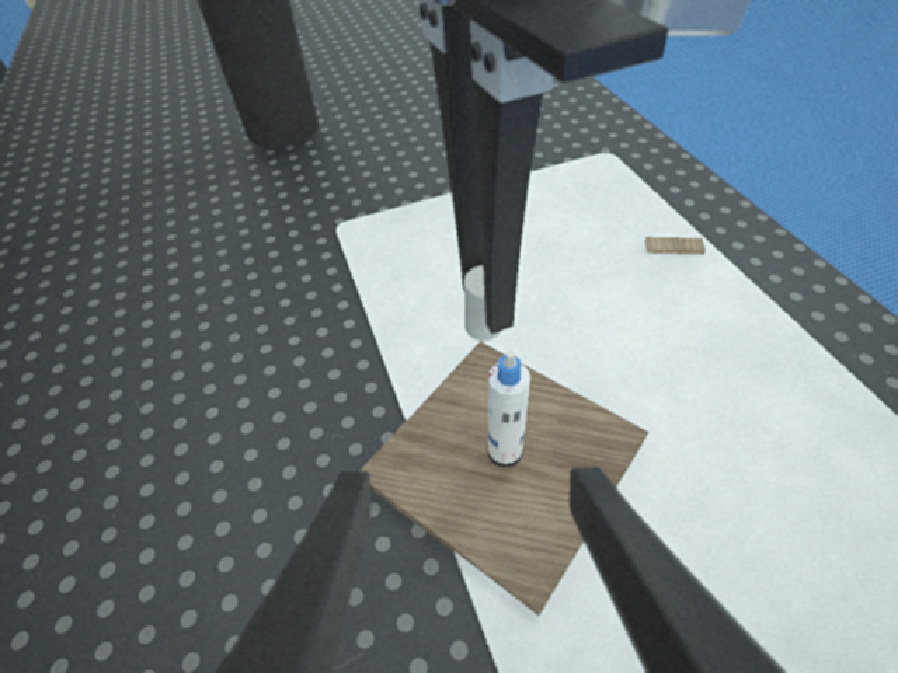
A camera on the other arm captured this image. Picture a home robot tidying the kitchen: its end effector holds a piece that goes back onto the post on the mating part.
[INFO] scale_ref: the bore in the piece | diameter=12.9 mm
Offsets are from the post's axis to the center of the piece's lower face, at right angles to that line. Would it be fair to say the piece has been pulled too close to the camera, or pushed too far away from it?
pushed
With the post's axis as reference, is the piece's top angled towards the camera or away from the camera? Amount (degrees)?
5.2 degrees towards
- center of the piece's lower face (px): [483, 325]
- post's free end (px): [510, 353]
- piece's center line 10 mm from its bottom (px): [484, 312]
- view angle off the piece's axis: 36.0 degrees
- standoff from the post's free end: 11.4 mm
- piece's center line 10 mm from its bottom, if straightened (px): [483, 310]
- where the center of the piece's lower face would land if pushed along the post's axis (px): [483, 342]
